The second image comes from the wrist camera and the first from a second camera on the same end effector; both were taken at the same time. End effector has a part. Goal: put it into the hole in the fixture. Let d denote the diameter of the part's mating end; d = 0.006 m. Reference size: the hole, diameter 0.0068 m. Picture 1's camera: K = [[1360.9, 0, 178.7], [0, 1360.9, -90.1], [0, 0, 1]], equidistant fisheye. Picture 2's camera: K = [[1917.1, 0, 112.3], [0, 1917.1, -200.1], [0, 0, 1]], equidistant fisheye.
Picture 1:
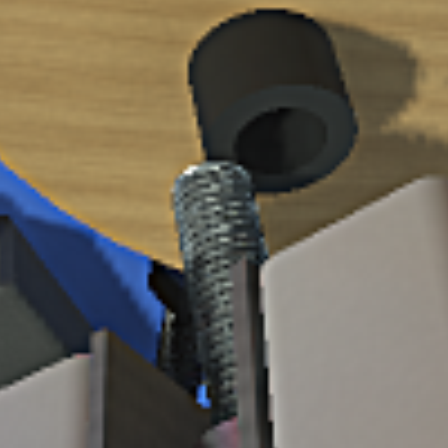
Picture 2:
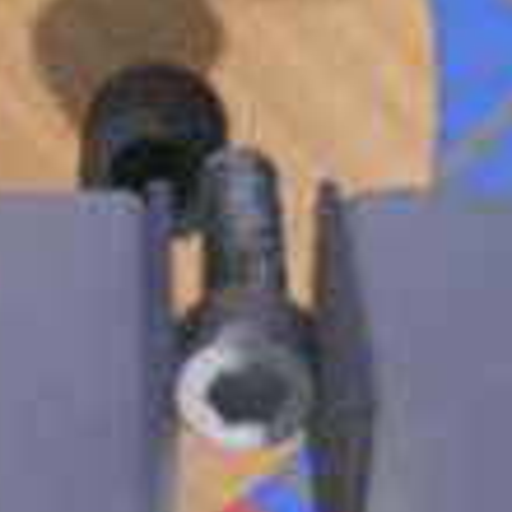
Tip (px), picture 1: (210, 186)
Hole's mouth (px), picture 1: (281, 141)
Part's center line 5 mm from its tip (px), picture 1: (221, 238)
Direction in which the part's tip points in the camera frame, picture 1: [-0.13, -0.58, 0.80]
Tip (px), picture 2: (240, 180)
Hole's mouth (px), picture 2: (153, 178)
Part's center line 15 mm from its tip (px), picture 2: (243, 285)
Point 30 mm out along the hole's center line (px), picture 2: (139, 412)
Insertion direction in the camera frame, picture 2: [0.05, -0.28, 0.96]
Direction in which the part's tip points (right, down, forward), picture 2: [0.05, -0.28, 0.96]
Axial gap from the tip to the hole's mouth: 0 mm
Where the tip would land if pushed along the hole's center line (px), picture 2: (240, 179)
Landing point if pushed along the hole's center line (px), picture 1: (210, 184)
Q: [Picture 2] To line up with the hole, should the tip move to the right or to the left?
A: Left
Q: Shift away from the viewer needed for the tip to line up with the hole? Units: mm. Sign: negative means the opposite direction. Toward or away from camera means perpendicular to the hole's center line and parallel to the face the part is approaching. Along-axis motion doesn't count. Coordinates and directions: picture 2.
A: 0
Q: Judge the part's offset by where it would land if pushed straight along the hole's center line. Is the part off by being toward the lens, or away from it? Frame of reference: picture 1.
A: Away from the lens, 3 mm.
